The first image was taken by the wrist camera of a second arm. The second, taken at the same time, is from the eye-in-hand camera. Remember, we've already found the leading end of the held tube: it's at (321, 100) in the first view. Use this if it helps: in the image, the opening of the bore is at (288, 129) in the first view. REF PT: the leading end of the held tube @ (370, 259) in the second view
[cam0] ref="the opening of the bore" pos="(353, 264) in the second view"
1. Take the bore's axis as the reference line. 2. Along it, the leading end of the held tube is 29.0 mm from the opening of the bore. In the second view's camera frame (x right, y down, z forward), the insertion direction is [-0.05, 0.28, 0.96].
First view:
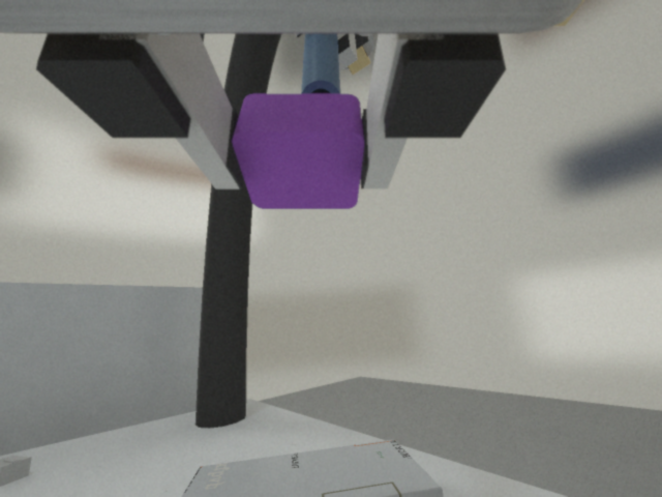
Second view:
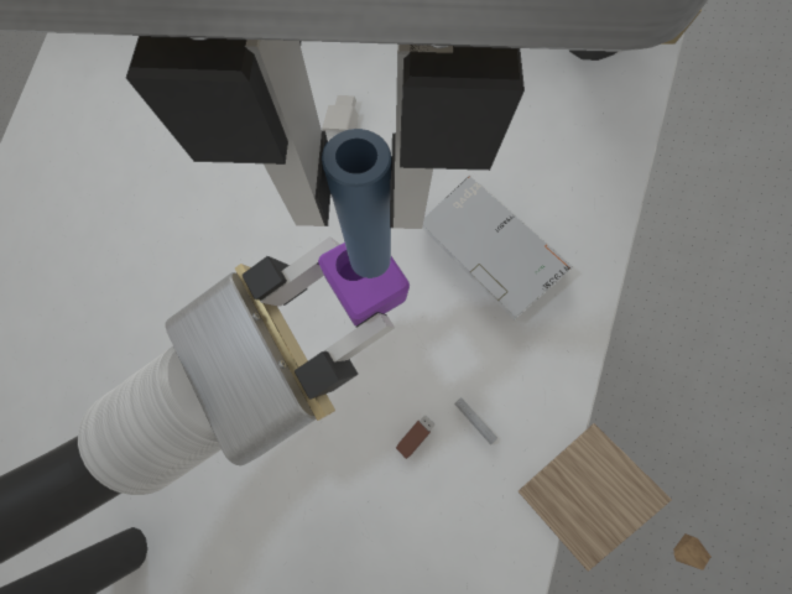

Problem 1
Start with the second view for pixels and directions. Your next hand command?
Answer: Shift the held tube 9.2 mm left and 10.2 mm to the far side. Then slide it straight in.
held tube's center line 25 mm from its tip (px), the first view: (321, 73)
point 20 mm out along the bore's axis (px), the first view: (292, 102)
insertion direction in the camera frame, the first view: [0.00, 0.84, -0.55]
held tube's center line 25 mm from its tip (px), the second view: (367, 236)
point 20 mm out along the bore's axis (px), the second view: (350, 249)
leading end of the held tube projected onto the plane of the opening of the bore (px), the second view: (371, 279)
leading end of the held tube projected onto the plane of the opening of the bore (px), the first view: (319, 138)
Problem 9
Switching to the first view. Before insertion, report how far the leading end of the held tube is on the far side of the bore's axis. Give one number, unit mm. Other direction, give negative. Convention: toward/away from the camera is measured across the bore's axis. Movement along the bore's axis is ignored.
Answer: 2.4
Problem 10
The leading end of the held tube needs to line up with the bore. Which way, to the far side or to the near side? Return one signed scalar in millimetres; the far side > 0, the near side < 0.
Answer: -2.4
